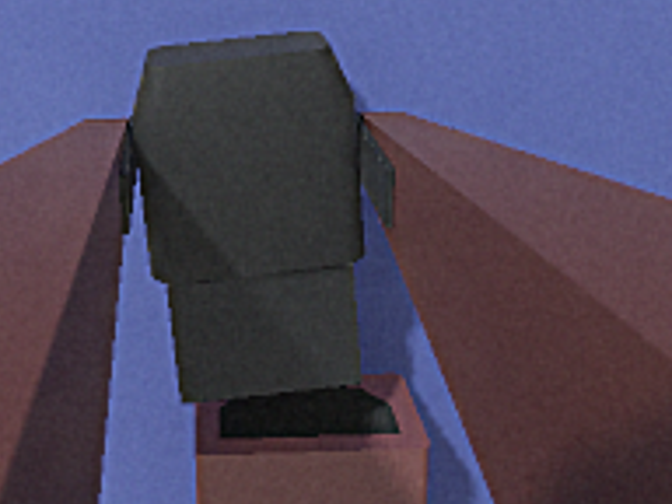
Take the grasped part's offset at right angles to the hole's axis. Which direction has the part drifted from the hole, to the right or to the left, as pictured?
It has drifted to the left.
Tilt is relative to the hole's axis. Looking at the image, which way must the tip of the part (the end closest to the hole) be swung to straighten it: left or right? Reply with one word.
left
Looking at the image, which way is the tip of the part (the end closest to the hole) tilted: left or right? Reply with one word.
right
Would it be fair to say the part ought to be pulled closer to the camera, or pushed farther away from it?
pushed
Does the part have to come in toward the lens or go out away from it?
out
